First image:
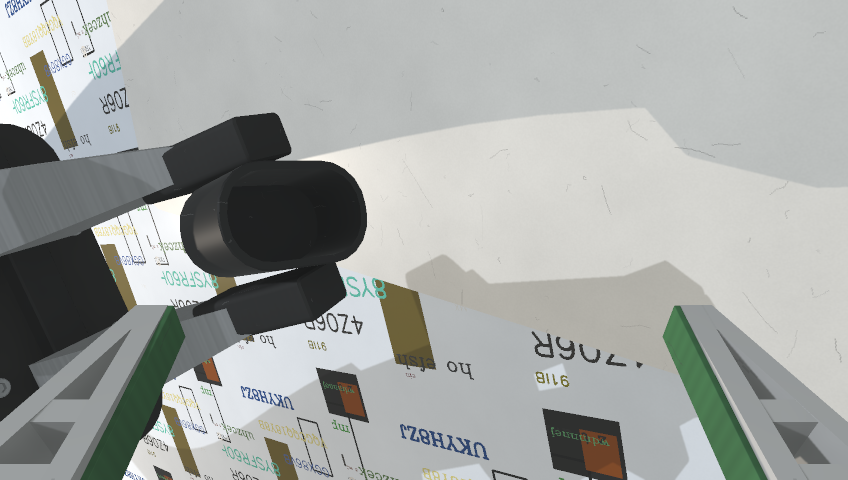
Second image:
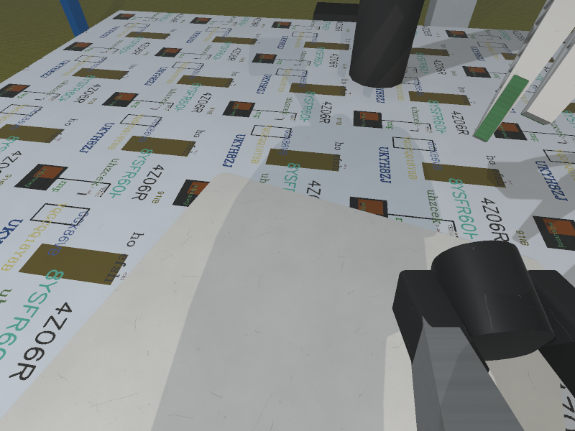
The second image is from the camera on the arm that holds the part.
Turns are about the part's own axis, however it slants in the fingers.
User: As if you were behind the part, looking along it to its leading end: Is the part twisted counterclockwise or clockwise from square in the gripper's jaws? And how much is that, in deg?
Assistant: counterclockwise, 15.2°
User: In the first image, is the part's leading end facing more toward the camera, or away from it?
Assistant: toward
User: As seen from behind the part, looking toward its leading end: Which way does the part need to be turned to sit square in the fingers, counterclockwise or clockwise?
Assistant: clockwise
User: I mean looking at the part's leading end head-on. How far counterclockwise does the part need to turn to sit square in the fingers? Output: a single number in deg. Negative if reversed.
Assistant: +15.2
